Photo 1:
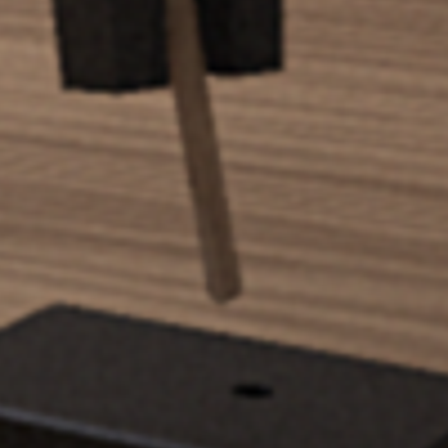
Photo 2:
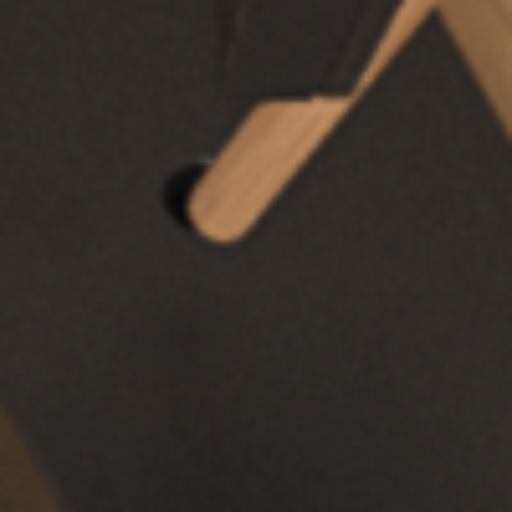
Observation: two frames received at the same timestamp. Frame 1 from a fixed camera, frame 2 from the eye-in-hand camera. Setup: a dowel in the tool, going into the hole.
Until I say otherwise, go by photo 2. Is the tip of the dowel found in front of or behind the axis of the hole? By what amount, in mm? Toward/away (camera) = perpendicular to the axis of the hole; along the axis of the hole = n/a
6.1 mm in front

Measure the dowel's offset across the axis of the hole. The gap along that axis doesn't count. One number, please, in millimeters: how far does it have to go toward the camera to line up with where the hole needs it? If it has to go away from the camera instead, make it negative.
-6.1 mm

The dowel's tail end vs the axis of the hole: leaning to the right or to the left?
right
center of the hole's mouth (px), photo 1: (252, 390)
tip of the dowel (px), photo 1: (226, 296)
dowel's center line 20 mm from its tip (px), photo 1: (200, 147)
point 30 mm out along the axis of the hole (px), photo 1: (257, 158)
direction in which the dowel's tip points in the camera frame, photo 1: [0.20, 0.94, 0.28]
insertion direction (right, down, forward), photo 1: [0.02, 0.97, 0.25]
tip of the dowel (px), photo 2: (219, 210)
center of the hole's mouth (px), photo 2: (200, 194)
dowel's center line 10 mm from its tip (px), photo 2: (267, 149)
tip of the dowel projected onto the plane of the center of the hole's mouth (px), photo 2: (200, 275)
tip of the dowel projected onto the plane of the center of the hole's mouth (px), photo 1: (224, 376)

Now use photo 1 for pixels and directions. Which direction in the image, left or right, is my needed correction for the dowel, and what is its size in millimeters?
Right, 3.5 mm

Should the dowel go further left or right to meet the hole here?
right

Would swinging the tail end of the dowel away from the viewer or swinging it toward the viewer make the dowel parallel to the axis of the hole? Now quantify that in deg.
4° away
